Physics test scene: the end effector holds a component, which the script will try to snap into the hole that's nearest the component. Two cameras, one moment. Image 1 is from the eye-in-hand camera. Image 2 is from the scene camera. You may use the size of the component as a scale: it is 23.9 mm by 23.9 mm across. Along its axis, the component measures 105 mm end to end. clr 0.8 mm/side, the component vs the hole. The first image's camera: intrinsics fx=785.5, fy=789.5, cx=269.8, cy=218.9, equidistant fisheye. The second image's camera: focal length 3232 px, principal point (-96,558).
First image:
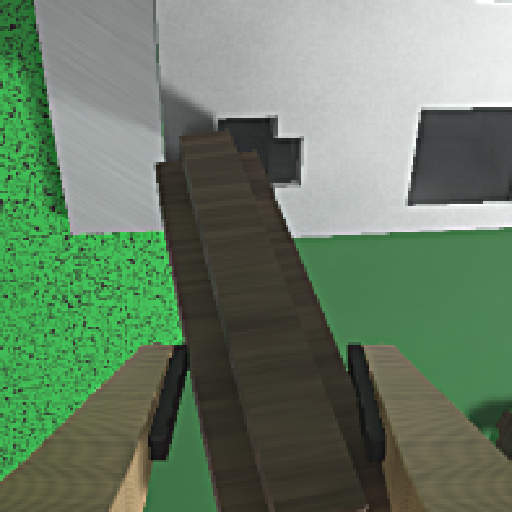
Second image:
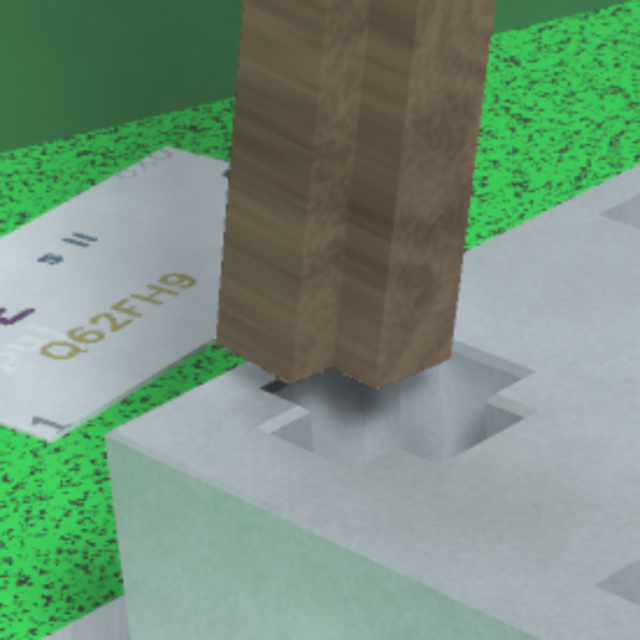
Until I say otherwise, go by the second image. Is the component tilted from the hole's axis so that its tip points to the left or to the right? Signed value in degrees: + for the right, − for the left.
-9
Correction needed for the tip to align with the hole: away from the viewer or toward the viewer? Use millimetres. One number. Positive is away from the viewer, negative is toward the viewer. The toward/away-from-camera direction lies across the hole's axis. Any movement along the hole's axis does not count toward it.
-7.2
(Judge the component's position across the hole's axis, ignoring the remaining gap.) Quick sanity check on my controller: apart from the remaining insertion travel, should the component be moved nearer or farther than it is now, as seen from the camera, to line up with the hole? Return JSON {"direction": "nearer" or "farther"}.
{"direction": "nearer"}
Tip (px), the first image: (206,176)
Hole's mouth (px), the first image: (246,164)
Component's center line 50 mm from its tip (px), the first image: (245,312)
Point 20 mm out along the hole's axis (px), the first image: (251,217)
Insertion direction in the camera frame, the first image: [-0.09, -0.64, 0.77]
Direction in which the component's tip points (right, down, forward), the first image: [-0.21, -0.54, 0.82]
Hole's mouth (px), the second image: (396,399)
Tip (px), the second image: (332,335)
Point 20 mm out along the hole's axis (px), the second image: (384,230)
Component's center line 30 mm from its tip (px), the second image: (358,79)
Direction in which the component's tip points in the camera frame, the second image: [-0.02, 0.85, 0.53]
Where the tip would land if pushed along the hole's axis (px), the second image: (335,373)
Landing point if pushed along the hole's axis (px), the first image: (206,165)
